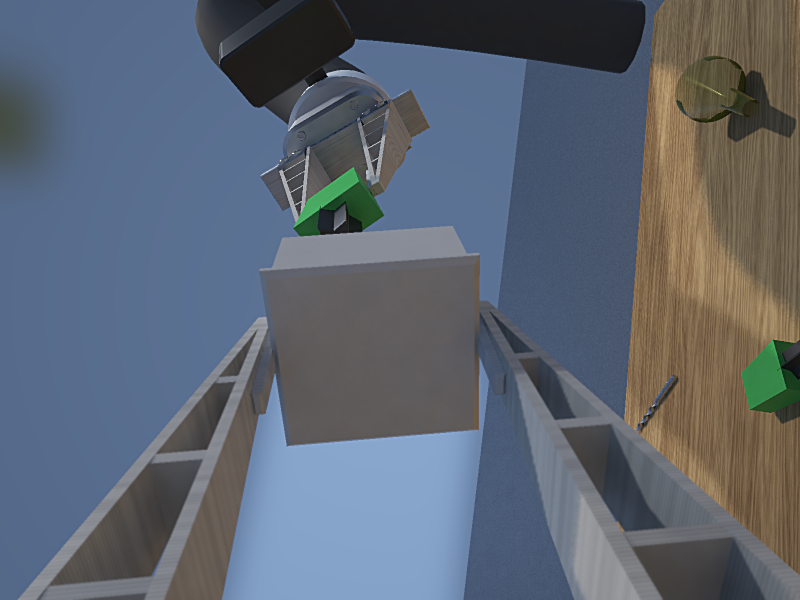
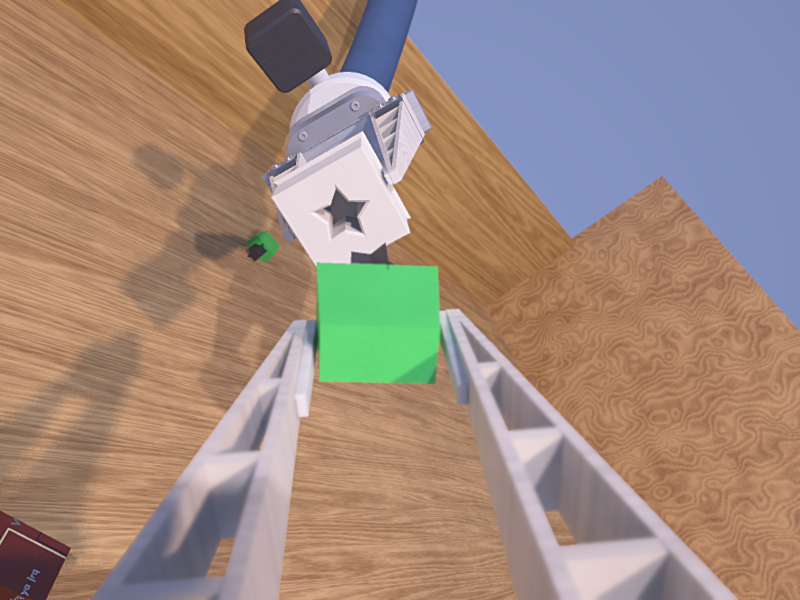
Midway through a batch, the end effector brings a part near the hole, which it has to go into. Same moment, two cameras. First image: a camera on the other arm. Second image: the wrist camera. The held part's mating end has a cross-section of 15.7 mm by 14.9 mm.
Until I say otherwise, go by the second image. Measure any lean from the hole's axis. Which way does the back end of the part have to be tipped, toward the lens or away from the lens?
Away from the lens
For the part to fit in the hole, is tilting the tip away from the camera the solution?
No
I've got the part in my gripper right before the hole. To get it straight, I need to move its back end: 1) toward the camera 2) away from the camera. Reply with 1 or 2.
2
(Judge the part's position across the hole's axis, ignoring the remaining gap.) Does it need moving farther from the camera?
Yes.
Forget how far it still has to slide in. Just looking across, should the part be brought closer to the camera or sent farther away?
farther away
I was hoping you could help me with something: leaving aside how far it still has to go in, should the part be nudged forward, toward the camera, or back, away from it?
back
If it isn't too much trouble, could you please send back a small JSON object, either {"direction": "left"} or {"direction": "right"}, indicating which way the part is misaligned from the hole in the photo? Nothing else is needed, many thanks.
{"direction": "right"}
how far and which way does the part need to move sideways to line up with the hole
10 mm left
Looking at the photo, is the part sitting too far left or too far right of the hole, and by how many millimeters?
Too far right, 10 mm
